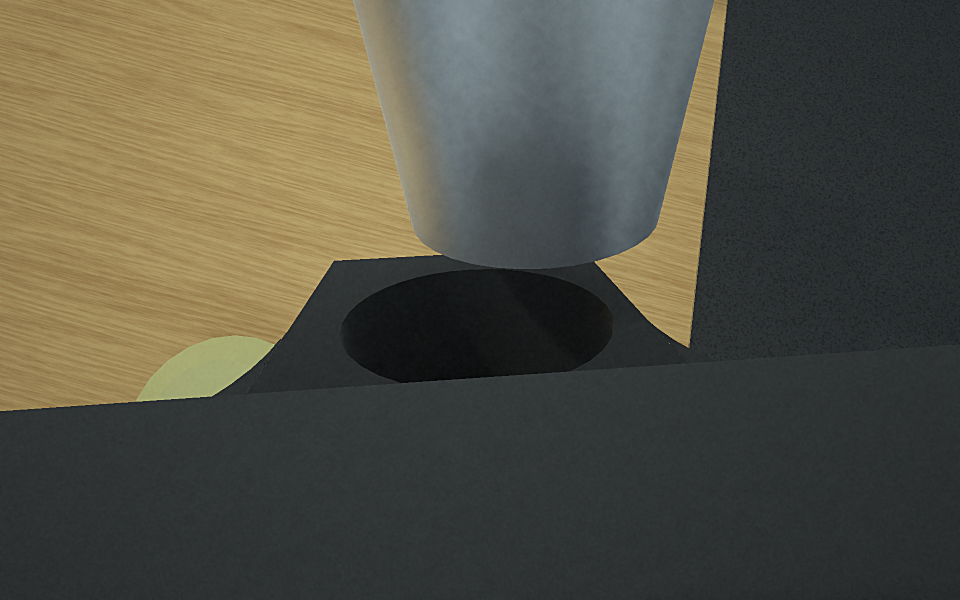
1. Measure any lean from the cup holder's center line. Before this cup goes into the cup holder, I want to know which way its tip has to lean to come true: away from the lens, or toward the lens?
Toward the lens

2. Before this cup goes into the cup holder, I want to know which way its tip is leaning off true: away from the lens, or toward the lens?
Away from the lens

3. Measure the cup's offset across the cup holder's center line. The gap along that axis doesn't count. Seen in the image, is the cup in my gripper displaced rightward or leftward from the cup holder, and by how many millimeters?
Rightward, 11.9 mm

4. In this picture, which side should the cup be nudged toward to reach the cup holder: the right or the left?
It should be nudged toward the left.

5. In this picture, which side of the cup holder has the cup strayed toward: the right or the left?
It has strayed toward the right.

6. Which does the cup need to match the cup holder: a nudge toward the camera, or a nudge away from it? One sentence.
It needs a nudge toward the camera.

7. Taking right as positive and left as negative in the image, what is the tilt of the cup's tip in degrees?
2°

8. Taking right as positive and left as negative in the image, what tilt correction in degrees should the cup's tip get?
-2°

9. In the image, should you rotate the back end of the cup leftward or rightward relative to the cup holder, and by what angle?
Rightward, 2°
